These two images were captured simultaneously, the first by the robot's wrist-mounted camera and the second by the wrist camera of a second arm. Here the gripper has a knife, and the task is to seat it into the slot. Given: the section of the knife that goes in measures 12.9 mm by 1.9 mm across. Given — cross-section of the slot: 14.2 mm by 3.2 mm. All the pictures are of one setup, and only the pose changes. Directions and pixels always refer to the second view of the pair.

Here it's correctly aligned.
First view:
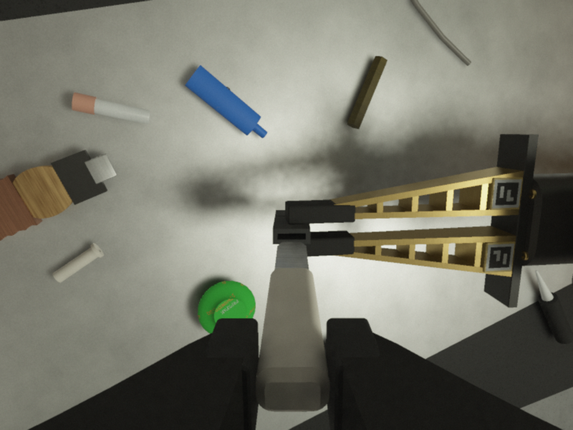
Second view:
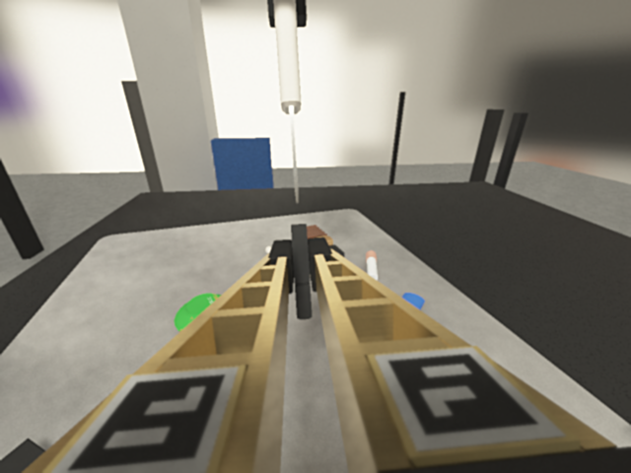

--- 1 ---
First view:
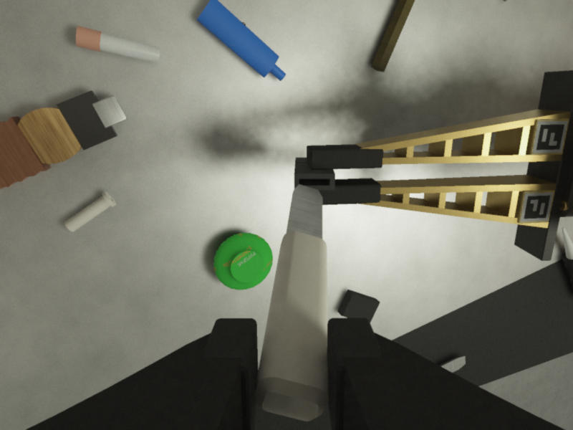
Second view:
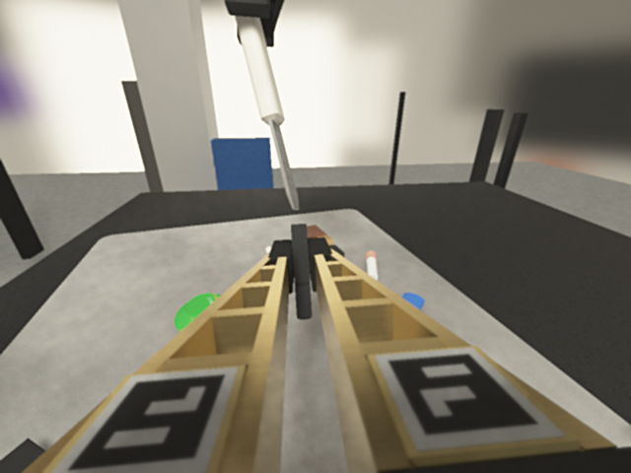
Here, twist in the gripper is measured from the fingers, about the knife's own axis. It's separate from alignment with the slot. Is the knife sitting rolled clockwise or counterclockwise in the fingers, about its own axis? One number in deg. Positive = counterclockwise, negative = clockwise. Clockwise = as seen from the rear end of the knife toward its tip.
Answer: -16
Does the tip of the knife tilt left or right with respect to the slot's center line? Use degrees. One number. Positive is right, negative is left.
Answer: 11
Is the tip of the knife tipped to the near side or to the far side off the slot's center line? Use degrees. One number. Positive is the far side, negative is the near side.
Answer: -3
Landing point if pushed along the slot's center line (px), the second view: (297, 224)
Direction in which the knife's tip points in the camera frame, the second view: [0.24, 0.97, 0.04]

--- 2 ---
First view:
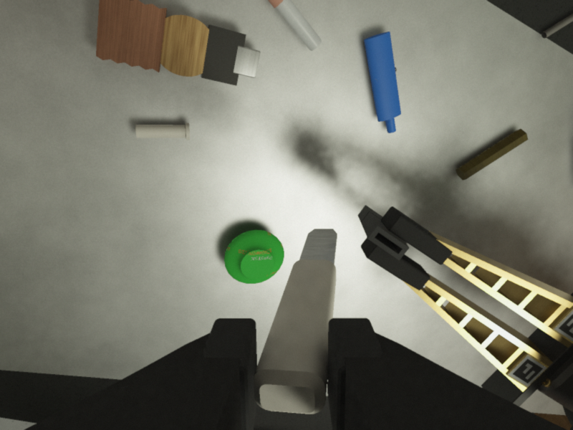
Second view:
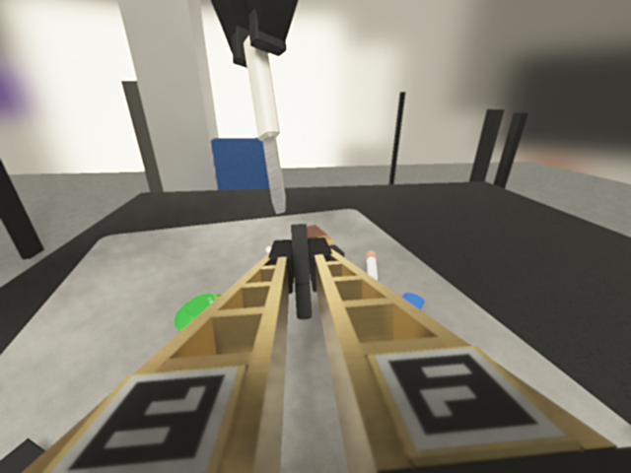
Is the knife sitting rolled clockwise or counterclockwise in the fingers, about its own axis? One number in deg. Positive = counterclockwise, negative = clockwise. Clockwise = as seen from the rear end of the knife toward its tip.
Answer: 2
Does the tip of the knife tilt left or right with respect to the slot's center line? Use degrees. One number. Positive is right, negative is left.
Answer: 5
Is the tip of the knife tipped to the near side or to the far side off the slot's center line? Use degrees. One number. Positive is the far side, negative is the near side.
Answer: -3
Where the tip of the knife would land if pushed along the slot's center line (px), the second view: (281, 224)
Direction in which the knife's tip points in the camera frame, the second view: [0.14, 0.99, 0.04]

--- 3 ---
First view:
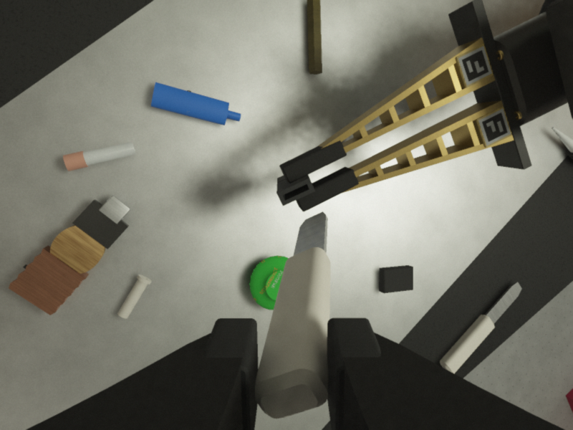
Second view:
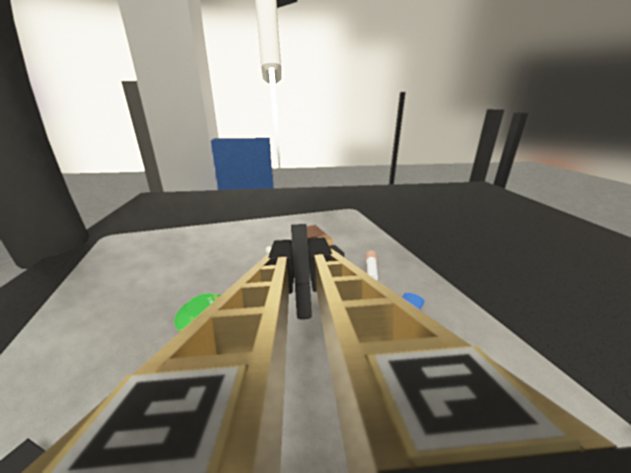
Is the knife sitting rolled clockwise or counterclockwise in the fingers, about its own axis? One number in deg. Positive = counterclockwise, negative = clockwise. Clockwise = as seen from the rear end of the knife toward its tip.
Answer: 28
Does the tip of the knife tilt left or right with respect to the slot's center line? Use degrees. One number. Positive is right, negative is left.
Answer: 1
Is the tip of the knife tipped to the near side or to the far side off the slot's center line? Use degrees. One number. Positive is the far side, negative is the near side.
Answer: -9
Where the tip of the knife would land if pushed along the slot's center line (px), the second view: (283, 225)
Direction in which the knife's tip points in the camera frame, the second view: [0.09, 0.99, -0.07]

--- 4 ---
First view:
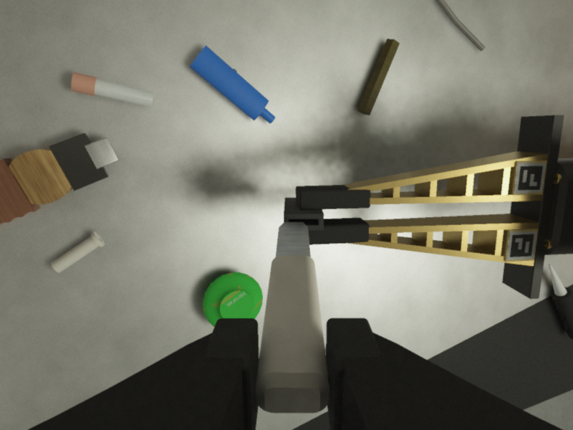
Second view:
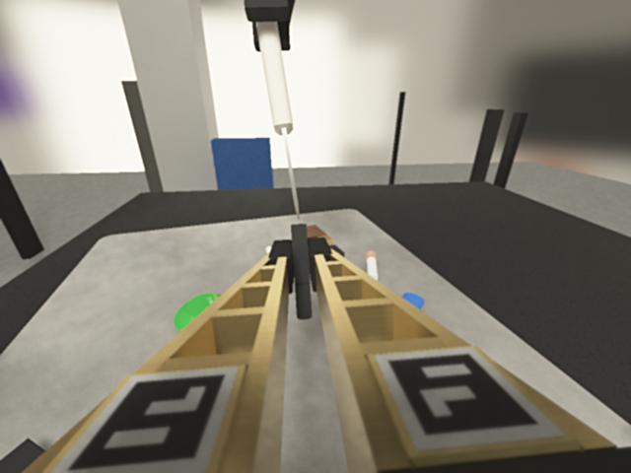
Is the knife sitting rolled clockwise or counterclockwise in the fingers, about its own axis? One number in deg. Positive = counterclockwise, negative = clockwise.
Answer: 0
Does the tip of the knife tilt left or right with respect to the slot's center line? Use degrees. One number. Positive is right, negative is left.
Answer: 6
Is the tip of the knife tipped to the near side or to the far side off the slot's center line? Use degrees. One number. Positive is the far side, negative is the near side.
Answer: 0
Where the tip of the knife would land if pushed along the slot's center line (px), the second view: (299, 224)
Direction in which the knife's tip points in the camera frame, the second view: [0.16, 0.98, 0.08]
